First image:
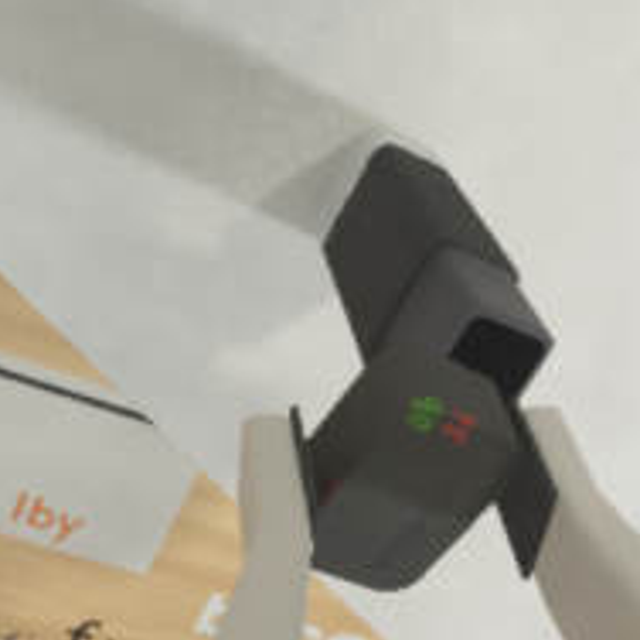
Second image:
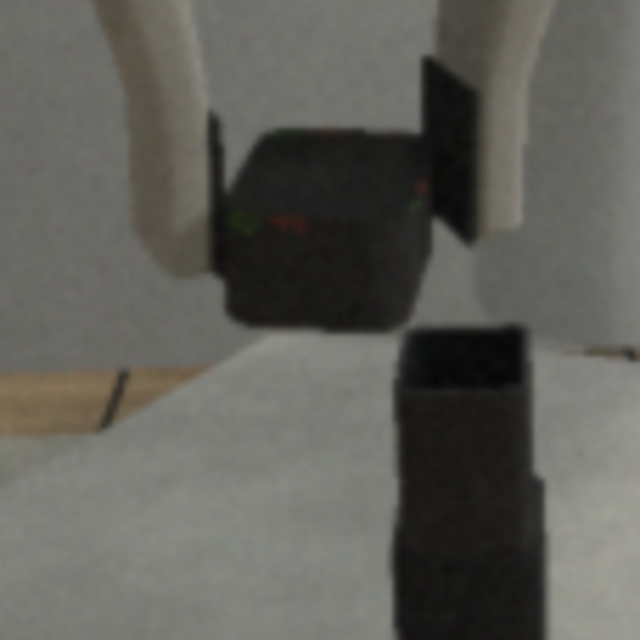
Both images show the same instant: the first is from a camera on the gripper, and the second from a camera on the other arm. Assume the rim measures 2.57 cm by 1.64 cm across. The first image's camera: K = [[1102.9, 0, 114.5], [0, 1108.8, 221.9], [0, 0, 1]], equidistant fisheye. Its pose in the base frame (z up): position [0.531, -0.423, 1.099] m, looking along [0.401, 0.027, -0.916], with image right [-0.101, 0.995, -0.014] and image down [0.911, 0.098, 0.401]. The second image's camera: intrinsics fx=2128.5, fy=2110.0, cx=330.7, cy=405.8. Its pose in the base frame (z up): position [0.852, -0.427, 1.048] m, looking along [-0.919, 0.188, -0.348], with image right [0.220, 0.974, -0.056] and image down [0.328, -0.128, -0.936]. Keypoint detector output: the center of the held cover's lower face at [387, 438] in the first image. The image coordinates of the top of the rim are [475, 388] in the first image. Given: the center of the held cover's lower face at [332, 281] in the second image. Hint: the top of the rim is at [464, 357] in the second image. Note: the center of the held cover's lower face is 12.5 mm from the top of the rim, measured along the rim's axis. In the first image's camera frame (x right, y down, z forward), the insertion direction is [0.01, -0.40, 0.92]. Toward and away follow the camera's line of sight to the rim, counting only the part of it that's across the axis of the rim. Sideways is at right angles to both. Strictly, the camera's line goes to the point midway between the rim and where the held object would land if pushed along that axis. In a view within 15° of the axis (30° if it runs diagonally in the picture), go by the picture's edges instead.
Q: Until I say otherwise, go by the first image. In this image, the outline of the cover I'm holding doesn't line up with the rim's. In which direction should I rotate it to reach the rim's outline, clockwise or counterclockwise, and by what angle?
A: Counterclockwise, 4°.
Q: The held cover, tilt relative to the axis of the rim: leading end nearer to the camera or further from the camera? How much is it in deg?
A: nearer, 6°
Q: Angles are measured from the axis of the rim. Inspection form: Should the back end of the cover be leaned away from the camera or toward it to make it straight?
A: The back end should be leaned 6° toward the camera.
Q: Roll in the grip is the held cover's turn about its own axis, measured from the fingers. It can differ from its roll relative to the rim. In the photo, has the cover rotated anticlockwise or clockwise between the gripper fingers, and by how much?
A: It has rotated 28° clockwise between the fingers.
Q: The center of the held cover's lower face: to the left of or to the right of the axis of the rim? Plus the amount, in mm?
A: left, 15 mm
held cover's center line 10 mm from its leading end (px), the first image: [401, 487]
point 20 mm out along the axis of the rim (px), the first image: [512, 465]
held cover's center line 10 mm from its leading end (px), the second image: [331, 202]
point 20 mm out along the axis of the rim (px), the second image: [458, 201]
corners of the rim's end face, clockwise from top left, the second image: [403, 326], [531, 323], [531, 392], [391, 395]
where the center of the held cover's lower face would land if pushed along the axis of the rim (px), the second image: [338, 379]
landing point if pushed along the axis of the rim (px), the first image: [371, 391]
